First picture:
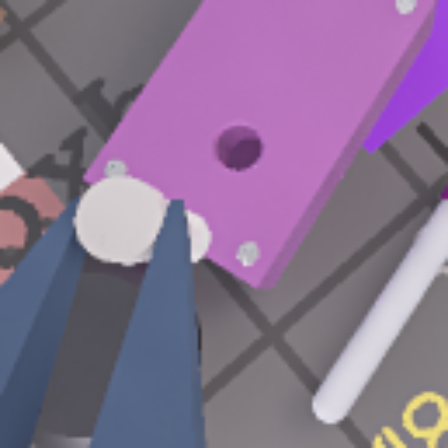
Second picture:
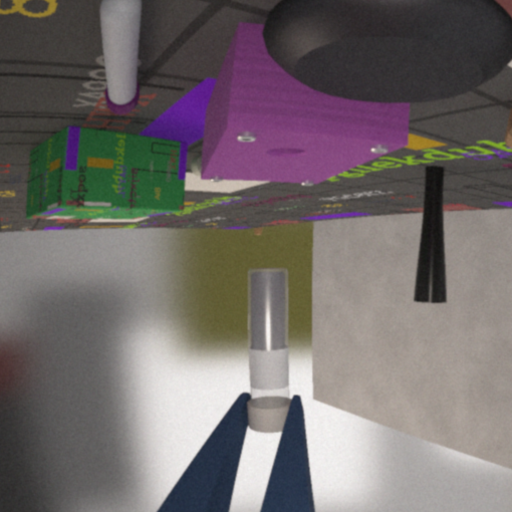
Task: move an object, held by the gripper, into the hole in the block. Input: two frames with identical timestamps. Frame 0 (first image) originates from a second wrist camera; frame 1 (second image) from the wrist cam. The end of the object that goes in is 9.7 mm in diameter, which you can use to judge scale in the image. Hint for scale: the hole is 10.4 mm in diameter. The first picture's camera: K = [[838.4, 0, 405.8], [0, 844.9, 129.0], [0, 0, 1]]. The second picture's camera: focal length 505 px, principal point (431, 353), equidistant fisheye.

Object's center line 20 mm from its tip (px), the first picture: (154, 229)
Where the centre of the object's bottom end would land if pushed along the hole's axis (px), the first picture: (219, 248)
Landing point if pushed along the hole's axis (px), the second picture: (273, 133)
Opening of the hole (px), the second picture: (287, 152)
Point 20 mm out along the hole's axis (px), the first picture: (221, 130)
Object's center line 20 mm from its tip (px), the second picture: (268, 352)
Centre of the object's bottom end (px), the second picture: (268, 268)
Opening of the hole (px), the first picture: (238, 147)
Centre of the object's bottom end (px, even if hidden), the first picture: (184, 238)
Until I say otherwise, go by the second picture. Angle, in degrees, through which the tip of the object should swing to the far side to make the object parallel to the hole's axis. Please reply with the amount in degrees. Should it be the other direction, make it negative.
0
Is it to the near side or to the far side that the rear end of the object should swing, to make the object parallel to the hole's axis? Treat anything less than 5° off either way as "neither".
neither
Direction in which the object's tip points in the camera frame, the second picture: [0.04, -0.98, -0.19]
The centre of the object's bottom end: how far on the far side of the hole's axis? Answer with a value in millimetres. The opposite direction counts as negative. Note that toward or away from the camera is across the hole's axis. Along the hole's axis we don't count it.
-22.3
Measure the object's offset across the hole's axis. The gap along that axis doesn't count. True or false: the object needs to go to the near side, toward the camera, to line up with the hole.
False
